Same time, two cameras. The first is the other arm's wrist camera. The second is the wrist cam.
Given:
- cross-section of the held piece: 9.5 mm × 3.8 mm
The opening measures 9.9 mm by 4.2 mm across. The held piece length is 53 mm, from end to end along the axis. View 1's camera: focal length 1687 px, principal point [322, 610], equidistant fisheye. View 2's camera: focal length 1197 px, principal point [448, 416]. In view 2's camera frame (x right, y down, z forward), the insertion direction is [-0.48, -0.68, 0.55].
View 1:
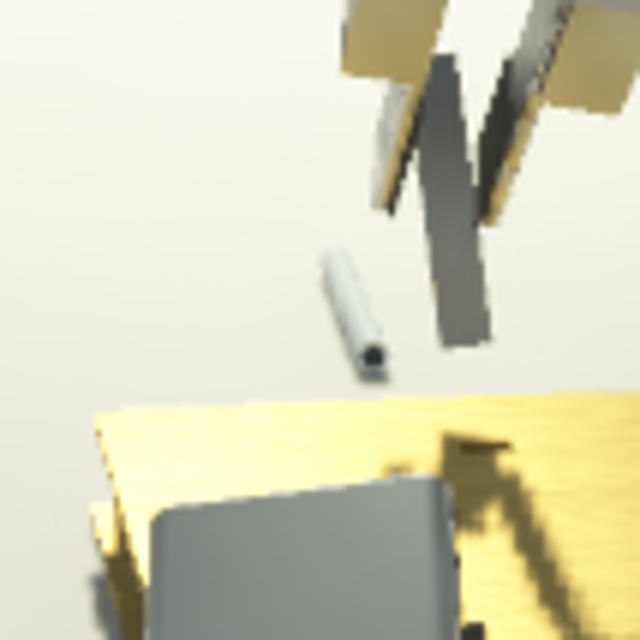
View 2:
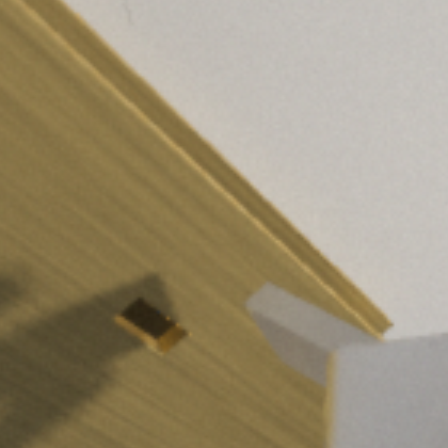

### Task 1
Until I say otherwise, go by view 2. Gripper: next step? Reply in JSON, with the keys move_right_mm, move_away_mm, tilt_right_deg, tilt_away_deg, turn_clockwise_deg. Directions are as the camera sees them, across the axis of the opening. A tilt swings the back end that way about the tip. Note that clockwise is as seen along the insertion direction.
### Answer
{"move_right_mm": -12.7, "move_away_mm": 5.0, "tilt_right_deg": -17, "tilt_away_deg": 14, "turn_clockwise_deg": -14}
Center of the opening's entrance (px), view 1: [486, 446]
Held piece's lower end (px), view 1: [466, 345]
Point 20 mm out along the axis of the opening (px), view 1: [503, 348]
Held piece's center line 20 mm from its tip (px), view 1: [452, 237]
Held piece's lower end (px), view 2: [275, 322]
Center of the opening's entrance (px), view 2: [152, 327]
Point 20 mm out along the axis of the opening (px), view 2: [213, 441]
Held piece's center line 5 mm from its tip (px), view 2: [299, 336]
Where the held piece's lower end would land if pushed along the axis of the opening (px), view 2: [230, 251]
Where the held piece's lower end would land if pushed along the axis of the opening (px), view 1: [455, 408]
